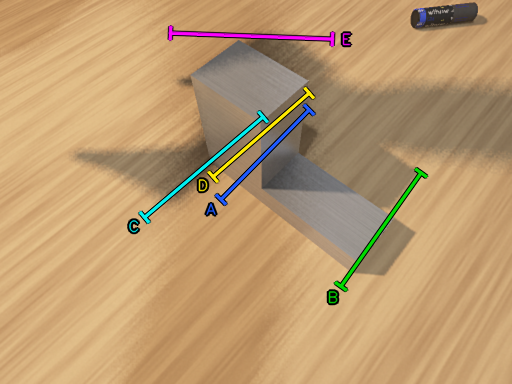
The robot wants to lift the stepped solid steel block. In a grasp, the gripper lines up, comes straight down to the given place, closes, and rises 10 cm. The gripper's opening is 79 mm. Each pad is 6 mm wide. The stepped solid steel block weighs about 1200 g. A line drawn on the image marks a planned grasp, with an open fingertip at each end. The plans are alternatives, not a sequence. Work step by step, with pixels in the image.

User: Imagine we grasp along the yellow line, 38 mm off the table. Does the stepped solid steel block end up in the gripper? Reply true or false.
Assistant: Open fingertips: (213, 176) and (309, 93)
Way in: clear.
The fingers overlap it by 36 mm from their tips.
Width at the pads: 33 mm
Once gripped, the pads press on it head-on.
Weight: about 1200 g
Center of mass: (269, 149), 6 mm horizontally from the middle of where it's gripped
The pads can hold that.
Answer: true

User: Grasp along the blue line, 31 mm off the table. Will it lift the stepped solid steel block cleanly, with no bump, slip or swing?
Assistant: Open fingertips: (220, 199) and (309, 109)
Way in: clear.
The fingers overlap it by 43 mm from their tips.
Width at the pads: 33 mm
Once gripped, the pads press on it head-on.
Weight: about 1200 g
Center of mass: (269, 149), 1 mm horizontally from the middle of where it's gripped
The pads can hold that.
Answer: Yes
